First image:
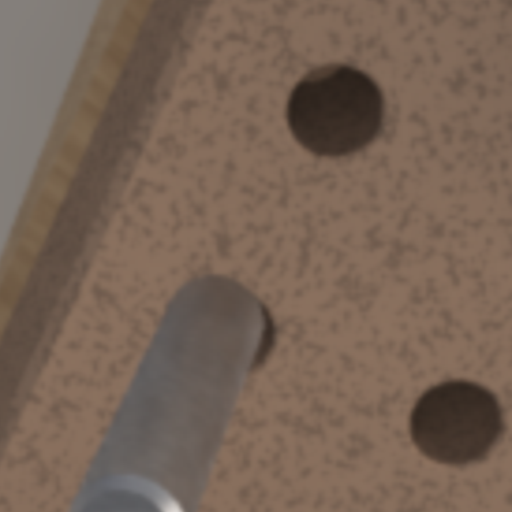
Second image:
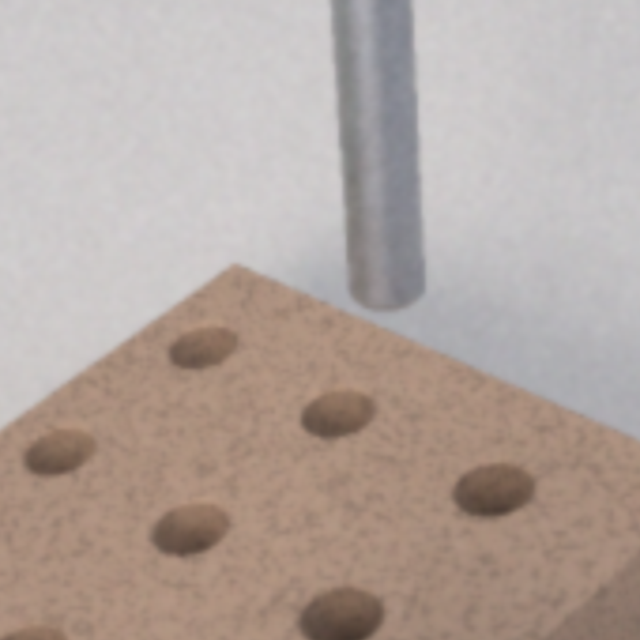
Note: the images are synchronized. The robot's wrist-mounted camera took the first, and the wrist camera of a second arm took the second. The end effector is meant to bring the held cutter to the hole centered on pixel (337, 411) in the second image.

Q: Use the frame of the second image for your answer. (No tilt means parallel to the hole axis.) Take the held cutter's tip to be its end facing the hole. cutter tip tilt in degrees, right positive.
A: -7
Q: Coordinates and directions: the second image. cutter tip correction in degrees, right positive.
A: 7
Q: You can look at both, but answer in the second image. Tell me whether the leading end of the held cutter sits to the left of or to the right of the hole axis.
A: right
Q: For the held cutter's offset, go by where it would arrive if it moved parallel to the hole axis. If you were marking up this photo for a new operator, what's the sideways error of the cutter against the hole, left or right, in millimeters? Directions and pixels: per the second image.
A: Right, 7.6 mm
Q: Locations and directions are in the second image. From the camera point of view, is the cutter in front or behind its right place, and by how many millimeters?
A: In front, 1.7 mm
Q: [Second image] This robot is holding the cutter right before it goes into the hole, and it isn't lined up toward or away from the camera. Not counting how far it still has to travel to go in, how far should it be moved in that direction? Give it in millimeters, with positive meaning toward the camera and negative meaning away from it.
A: -1.7 mm
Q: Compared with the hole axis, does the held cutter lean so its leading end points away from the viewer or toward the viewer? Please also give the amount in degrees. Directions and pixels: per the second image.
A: 9° toward
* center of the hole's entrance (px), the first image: (227, 335)
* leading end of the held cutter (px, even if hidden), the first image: (216, 317)
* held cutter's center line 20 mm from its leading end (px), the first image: (178, 406)
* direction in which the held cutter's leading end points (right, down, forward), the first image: [0.18, -0.30, 0.93]
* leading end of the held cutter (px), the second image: (387, 297)
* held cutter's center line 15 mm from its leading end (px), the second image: (380, 162)
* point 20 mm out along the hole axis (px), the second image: (304, 262)
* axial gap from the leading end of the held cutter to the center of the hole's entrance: 14.7 mm
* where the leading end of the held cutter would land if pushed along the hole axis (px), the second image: (408, 406)
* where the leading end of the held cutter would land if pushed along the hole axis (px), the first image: (205, 255)
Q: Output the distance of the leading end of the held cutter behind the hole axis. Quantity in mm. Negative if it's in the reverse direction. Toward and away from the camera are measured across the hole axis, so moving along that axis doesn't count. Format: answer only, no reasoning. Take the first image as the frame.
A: -7.8
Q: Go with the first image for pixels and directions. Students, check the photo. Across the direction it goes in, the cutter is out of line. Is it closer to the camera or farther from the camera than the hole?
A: Closer
